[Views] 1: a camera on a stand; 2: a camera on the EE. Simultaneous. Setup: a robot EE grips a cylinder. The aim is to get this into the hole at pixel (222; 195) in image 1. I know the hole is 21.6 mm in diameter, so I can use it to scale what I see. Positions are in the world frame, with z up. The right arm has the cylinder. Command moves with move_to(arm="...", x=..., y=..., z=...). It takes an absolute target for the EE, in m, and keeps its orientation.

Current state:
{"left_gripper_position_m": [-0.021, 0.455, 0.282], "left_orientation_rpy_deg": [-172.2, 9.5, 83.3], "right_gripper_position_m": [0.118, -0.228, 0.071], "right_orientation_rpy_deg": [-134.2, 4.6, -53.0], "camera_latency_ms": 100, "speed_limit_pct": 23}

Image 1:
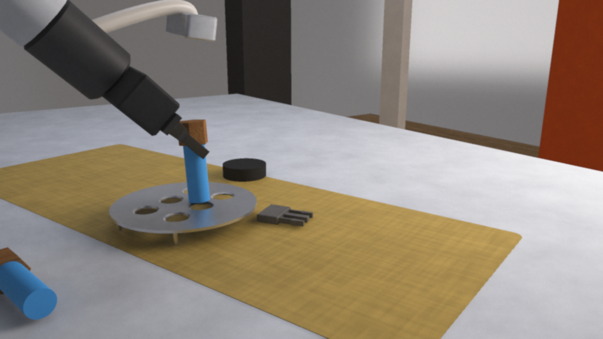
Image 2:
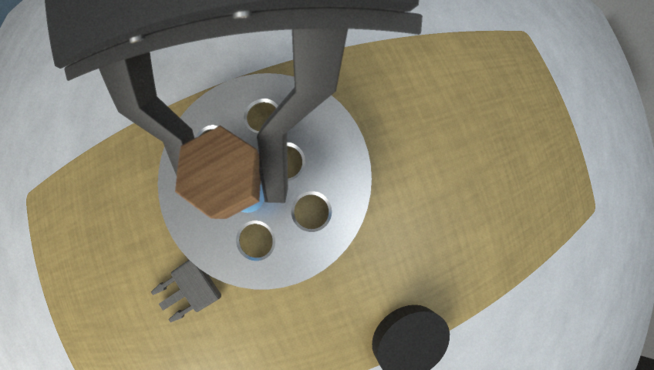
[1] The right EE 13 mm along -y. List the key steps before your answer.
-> Now at [0.118, -0.228, 0.071]
Move by [0.000, -0.013, 0.000]
x: 0.118 + 0.000 = 0.118
y: -0.228 - 0.013 = -0.241
z: 0.071 + 0.000 = 0.071
Final answer: move_to(arm="right", x=0.118, y=-0.241, z=0.071)
